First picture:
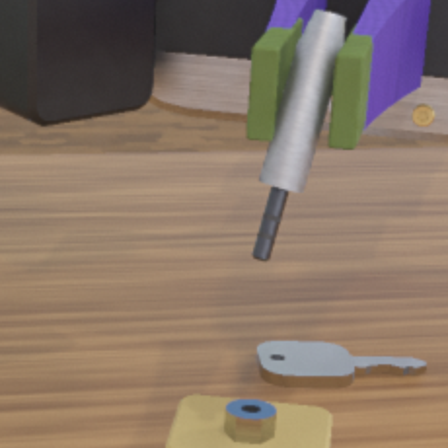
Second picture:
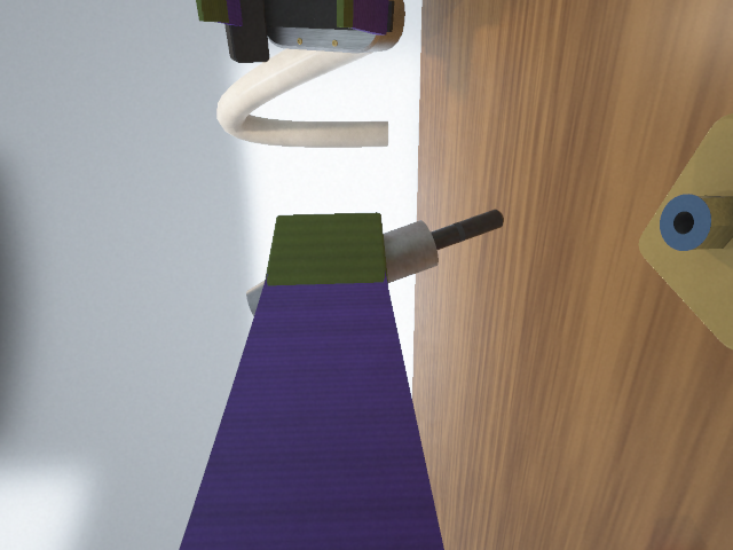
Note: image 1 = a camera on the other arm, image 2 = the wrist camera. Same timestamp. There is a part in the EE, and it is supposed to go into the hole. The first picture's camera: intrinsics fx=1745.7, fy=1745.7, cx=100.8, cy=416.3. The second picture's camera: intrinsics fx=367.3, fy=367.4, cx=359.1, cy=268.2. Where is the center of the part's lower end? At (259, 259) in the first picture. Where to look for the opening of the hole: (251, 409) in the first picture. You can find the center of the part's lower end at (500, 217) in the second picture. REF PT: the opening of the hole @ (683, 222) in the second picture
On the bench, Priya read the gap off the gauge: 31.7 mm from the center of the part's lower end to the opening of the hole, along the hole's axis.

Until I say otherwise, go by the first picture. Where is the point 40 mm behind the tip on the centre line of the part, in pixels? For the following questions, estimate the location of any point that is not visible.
(320, 48)

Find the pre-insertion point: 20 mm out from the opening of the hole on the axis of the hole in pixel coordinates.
(258, 313)

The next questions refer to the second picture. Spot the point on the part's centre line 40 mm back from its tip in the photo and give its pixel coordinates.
(288, 293)

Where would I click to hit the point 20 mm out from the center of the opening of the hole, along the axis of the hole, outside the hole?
(571, 227)

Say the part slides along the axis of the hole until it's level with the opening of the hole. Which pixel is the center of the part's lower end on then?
(672, 210)

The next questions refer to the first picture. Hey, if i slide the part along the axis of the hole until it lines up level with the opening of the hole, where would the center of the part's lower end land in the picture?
(247, 415)

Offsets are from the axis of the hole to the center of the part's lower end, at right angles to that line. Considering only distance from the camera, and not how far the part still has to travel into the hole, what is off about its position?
It is too close to the camera

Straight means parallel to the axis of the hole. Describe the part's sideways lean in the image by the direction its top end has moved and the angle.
Right, 11°

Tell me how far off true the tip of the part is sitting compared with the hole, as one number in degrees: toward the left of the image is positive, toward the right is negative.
11°

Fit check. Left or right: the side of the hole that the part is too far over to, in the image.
Left

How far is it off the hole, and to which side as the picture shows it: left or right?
0.6 mm to the left

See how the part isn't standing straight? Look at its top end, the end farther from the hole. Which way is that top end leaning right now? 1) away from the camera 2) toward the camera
1

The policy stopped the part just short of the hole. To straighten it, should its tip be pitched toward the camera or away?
Its tip should be pitched away from the camera.

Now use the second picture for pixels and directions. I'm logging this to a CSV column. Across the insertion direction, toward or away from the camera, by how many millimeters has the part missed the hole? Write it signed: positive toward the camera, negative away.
-2.3

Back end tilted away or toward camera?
toward

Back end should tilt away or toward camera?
away
